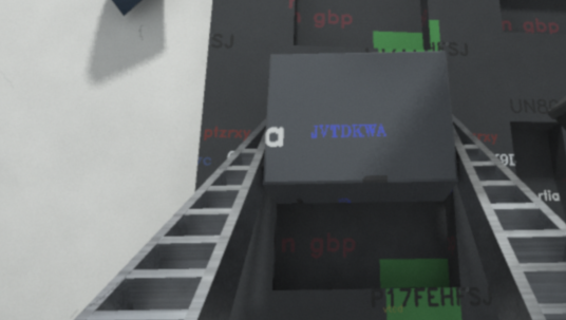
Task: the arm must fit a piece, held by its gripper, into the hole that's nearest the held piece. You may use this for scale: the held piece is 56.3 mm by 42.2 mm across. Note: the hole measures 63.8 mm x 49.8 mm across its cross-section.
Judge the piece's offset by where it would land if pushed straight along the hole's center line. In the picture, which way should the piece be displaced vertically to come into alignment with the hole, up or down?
Down
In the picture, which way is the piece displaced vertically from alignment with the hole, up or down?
Up
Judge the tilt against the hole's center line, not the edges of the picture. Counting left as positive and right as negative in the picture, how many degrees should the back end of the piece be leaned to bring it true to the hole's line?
-7.0°
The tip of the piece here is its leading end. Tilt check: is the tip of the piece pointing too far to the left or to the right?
right
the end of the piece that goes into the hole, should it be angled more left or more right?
left
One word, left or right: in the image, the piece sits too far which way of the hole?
left
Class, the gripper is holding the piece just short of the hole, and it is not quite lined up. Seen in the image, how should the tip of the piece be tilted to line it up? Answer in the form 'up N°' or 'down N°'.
up 3.3°
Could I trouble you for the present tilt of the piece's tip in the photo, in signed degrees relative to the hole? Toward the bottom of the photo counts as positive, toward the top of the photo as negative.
+3.3°
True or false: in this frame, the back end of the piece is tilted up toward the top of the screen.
True
